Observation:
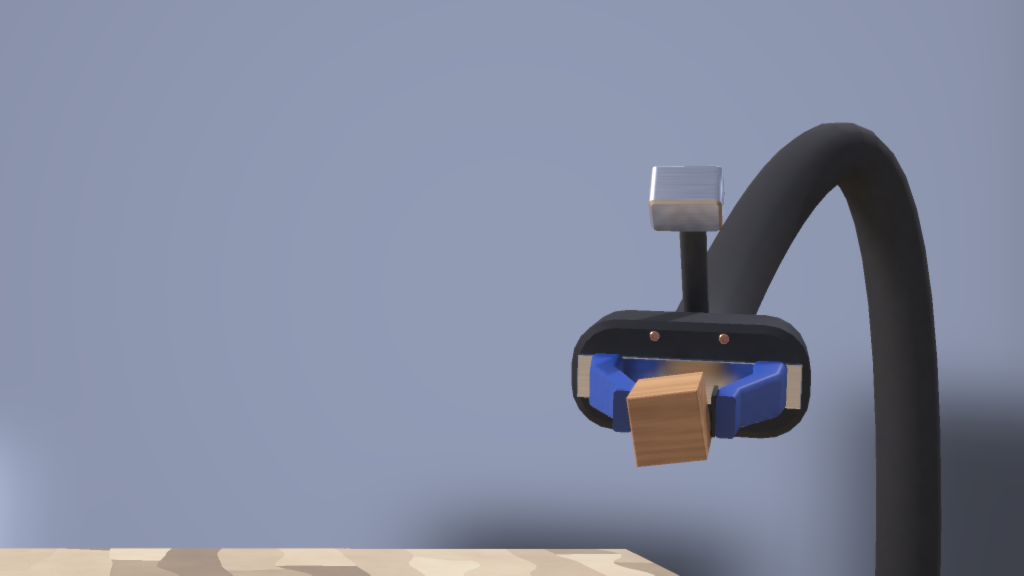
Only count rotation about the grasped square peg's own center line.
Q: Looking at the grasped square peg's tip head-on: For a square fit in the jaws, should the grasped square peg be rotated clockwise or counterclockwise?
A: clockwise
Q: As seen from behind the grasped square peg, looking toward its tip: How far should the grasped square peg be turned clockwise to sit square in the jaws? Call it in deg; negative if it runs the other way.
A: -10
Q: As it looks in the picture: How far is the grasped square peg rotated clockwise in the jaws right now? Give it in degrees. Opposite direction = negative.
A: -10
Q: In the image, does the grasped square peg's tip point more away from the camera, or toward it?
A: toward
